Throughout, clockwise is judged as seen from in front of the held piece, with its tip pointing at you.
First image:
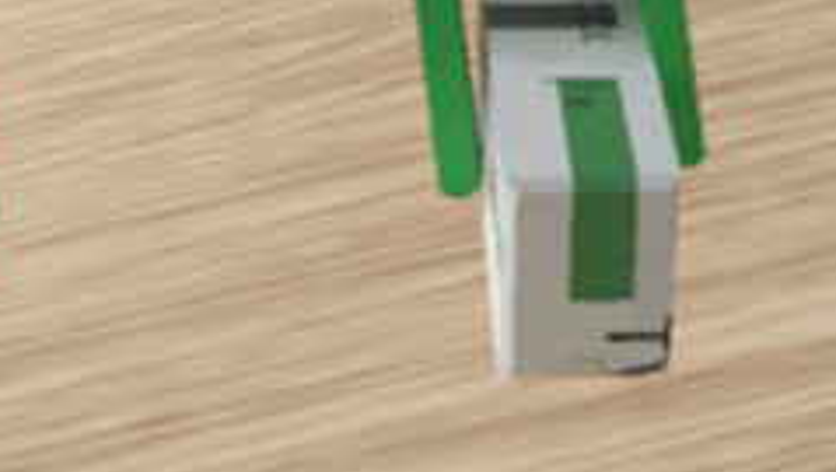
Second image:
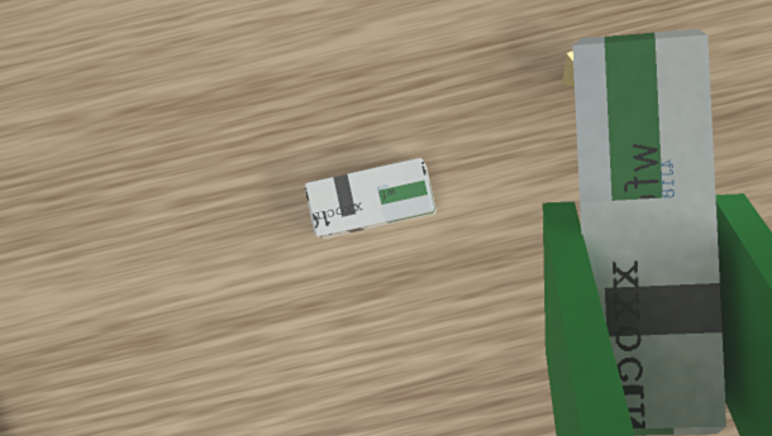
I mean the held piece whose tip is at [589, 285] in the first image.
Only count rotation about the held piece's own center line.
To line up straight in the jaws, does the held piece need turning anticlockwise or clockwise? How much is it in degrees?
anticlockwise, 8 degrees
